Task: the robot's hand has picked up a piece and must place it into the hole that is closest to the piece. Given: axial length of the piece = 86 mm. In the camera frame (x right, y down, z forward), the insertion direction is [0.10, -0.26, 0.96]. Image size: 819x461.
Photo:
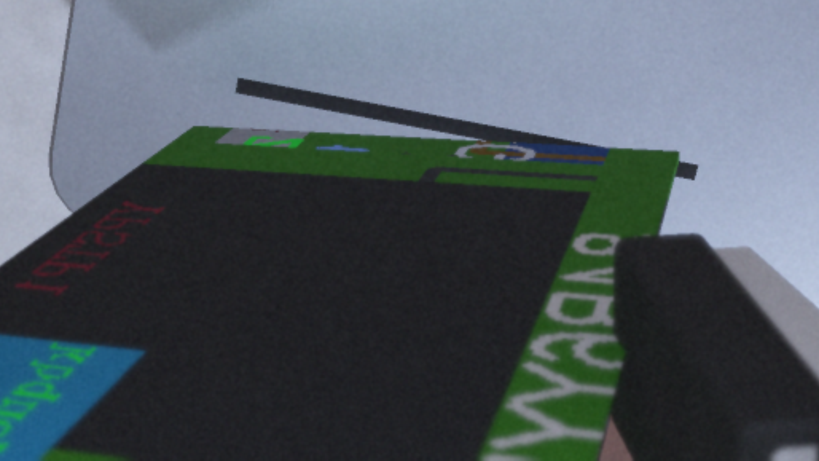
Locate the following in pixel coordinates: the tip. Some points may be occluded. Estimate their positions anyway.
(423, 141)

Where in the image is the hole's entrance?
(464, 128)

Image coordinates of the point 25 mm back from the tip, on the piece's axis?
(364, 211)

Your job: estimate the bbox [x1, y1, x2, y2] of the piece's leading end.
[205, 125, 665, 158]

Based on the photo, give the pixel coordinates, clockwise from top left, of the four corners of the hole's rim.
(241, 78), (695, 164), (690, 179), (238, 93)

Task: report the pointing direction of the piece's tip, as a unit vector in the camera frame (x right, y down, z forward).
[0.36, -0.21, 0.91]

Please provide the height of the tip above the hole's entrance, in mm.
14

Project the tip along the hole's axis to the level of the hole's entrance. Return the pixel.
(419, 104)

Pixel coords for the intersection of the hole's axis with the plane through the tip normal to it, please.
(472, 166)

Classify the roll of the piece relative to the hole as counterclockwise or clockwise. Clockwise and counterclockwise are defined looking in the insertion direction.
counterclockwise

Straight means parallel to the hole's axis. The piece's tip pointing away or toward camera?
away

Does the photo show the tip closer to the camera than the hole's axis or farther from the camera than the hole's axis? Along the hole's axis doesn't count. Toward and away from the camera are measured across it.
closer

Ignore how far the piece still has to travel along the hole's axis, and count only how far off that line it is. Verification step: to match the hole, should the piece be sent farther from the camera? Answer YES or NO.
YES

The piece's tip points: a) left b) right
b

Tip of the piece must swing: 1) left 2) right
1
